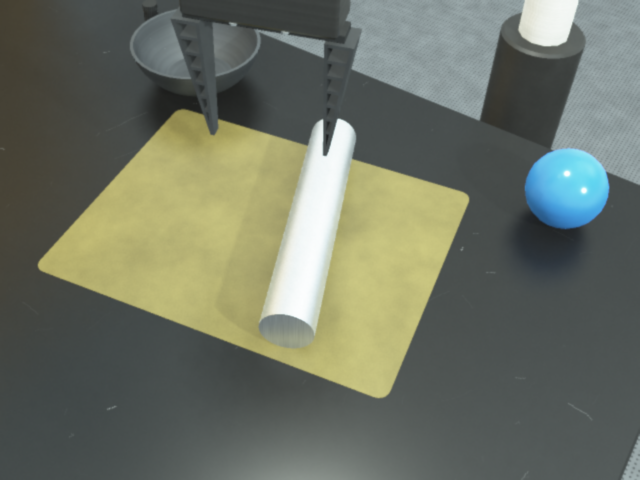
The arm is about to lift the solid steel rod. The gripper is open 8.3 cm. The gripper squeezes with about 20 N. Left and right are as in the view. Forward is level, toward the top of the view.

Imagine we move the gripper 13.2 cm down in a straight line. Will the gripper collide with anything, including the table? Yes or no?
Yes
